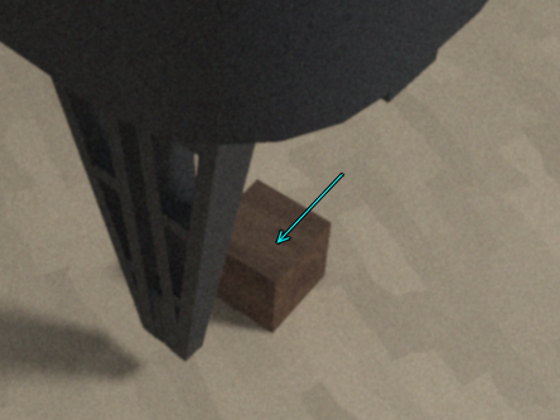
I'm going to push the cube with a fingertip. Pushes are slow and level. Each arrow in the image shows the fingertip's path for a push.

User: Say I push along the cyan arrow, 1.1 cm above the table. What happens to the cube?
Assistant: It slides along with almost no turn.
